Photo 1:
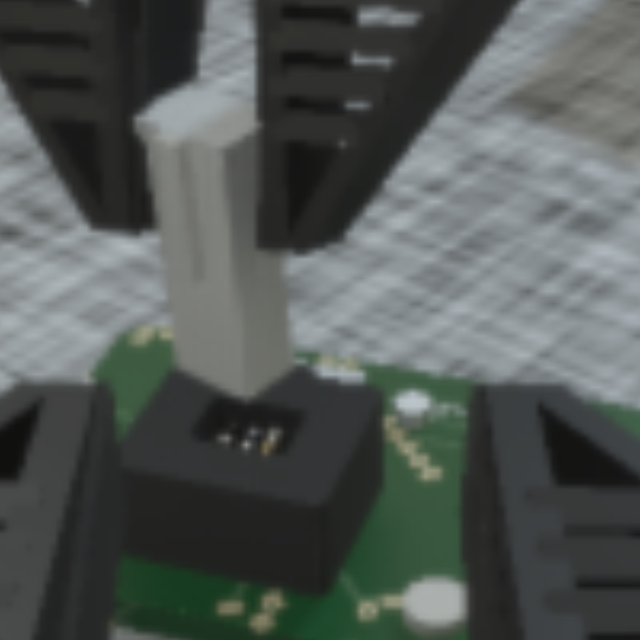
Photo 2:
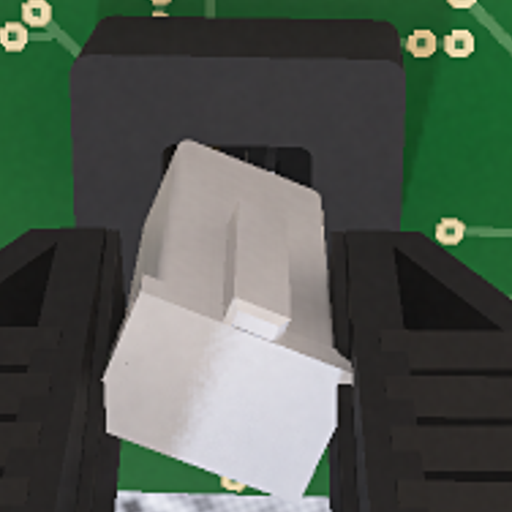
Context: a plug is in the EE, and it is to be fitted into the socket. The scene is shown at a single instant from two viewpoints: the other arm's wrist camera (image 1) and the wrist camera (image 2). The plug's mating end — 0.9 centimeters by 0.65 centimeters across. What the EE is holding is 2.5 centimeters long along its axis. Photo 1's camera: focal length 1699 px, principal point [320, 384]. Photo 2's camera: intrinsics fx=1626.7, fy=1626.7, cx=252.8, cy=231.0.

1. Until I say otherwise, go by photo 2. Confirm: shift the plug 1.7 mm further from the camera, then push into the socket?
No. Tilt the plug's rear end 2.3 deg to the left, pivoting on its tip. Turn it 22.6 deg anticlockwise, as seen from its rear end. Then make that move, and push it straight in.
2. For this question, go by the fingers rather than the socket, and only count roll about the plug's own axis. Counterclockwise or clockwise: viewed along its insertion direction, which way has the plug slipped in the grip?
It has slipped clockwise in the grip.
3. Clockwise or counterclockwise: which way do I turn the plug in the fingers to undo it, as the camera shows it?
counterclockwise
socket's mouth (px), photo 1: [248, 424]
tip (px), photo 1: [235, 368]
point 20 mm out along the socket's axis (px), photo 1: [235, 237]
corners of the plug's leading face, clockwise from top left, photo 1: [174, 368], [224, 336], [297, 368], [246, 403]
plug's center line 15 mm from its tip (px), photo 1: [218, 221]
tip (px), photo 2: [232, 212]
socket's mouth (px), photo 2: [236, 198]
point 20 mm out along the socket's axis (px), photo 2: [214, 324]
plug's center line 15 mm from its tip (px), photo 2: [226, 313]
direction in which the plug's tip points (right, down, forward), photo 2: [0.01, -0.35, 0.94]
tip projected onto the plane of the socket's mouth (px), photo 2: [239, 172]
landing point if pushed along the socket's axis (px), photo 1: [240, 435]
